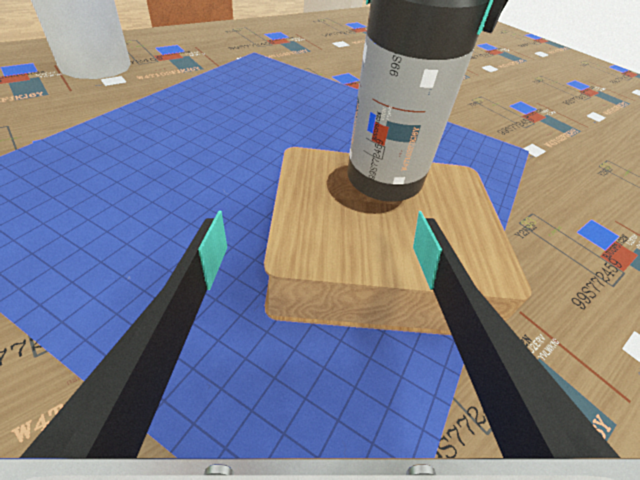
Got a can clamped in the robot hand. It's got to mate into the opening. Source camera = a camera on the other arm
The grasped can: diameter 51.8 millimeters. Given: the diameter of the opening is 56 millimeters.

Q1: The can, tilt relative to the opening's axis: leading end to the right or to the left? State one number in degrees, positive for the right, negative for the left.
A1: +2.3

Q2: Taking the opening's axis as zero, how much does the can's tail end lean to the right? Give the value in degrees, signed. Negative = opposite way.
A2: -2.3

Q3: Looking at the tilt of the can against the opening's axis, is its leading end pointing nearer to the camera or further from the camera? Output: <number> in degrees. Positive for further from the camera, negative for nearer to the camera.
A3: +4.9
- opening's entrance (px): (365, 185)
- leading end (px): (385, 176)
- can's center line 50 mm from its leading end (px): (401, 108)
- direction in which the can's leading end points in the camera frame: [-0.05, 0.63, 0.78]
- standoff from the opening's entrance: 12.5 mm
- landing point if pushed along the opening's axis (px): (380, 190)
